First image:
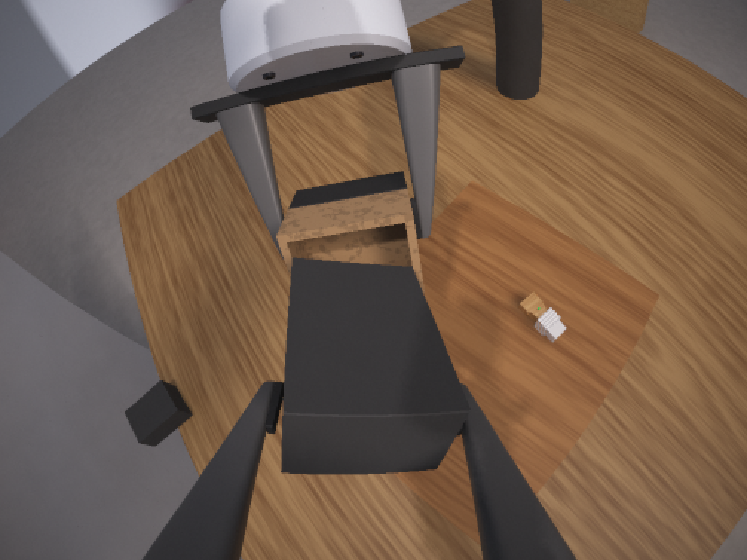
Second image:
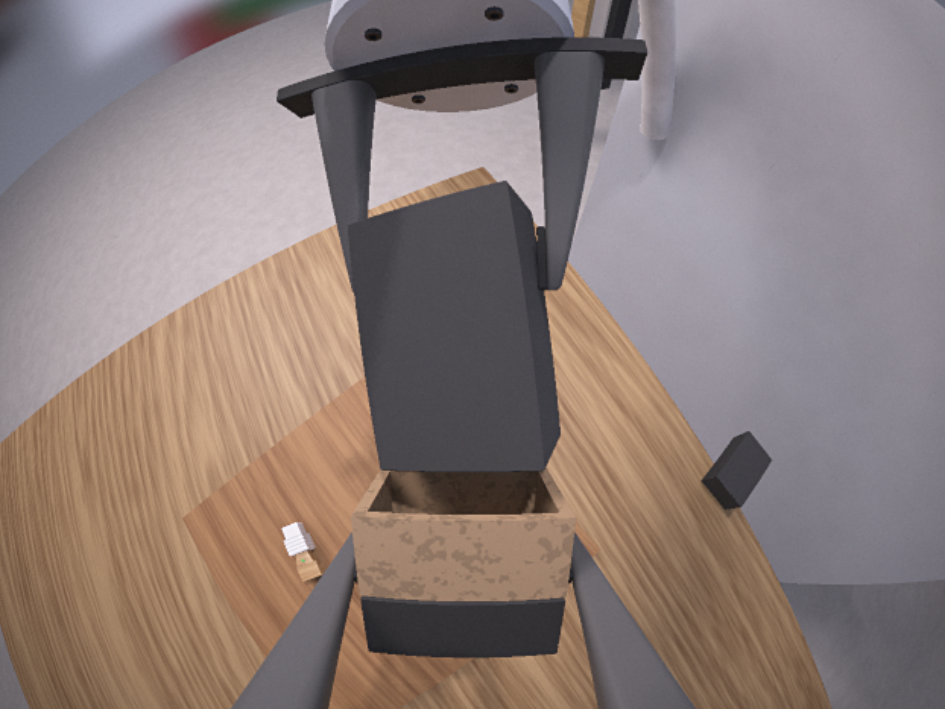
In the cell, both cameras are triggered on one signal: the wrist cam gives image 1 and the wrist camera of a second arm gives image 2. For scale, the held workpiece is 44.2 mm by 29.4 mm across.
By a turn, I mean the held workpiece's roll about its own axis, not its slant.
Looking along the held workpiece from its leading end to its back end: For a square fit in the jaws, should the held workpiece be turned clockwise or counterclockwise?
clockwise
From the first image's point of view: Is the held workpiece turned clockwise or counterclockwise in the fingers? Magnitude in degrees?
clockwise, 9°
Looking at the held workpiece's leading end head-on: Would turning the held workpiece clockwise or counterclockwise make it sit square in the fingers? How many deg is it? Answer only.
clockwise, 9°
